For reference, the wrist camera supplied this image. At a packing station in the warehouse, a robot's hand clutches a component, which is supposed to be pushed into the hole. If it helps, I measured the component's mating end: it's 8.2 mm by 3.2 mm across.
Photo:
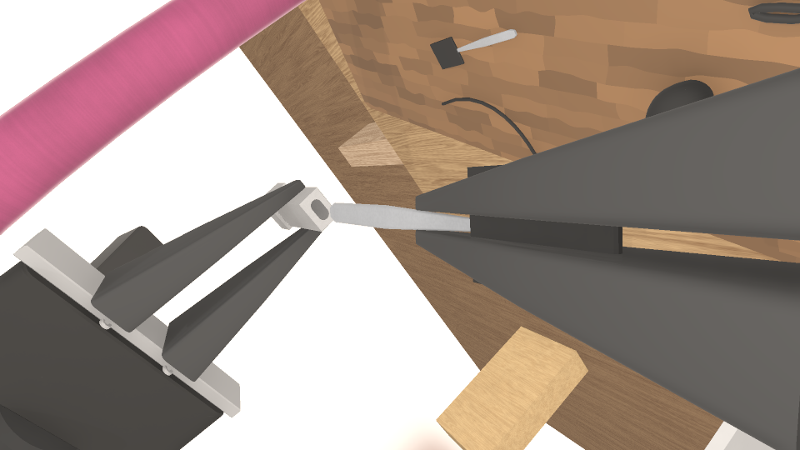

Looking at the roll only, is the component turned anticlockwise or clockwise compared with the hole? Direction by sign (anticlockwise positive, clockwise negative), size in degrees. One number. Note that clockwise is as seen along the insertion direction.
-37
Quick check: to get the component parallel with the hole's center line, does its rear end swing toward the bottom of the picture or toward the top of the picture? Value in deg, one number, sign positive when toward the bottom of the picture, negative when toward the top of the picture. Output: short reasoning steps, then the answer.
Leading end at x=332, y=212
50 mm back along its center line: x=398, y=218
If it were straight, that would be at x=403, y=219
The difference has a component of 0.6 px toward the top of the picture
At about 3.05 px/mm, that's 0.6 / 3.05 = 0.2 mm
Its rear end leans asin(0.2 / 50) = 0° that way
So: 0
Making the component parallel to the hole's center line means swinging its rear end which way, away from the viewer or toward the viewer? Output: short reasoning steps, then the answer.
Leading end at x=332, y=212
50 mm back along its center line: x=398, y=218
If it were straight, that would be at x=403, y=219
The difference has a component of 5.8 px toward the viewer
At about 2.44 px/mm, that's 5.8 / 2.44 = 2.4 mm
Its rear end leans asin(2.4 / 50) = 3° that way, so its leading end points away from the viewer
So: Away
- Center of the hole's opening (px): x=320, y=209
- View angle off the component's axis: 25°
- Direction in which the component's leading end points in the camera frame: [-0.55, -0.07, 0.83]
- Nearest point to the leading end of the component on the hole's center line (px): x=333, y=211
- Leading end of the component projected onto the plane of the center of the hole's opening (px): x=318, y=210
